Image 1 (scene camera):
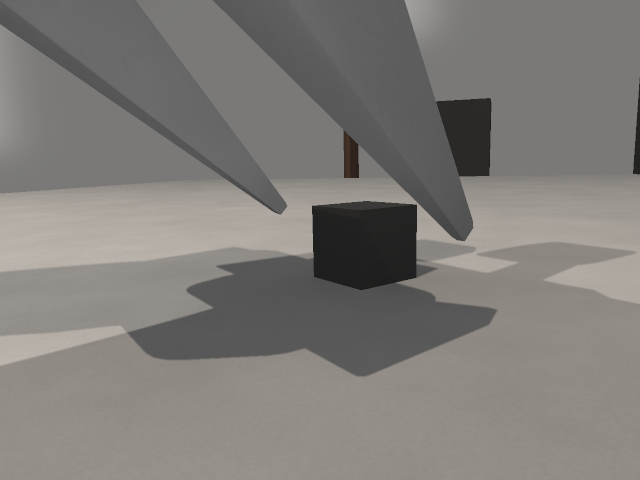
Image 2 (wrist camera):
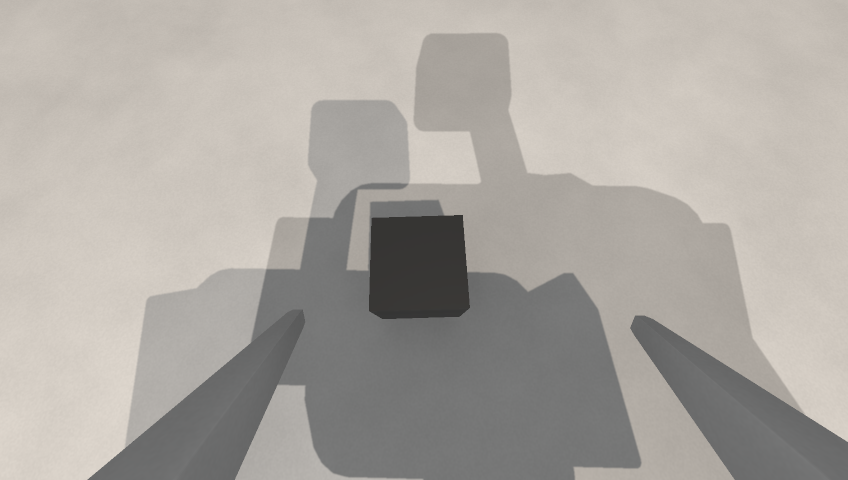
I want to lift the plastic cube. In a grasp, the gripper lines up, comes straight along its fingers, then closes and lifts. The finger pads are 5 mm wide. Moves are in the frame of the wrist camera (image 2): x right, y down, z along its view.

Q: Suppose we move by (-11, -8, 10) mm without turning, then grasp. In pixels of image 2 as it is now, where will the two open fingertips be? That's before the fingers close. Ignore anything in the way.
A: (278, 280) and (567, 285)

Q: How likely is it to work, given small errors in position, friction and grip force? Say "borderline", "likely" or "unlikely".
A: likely
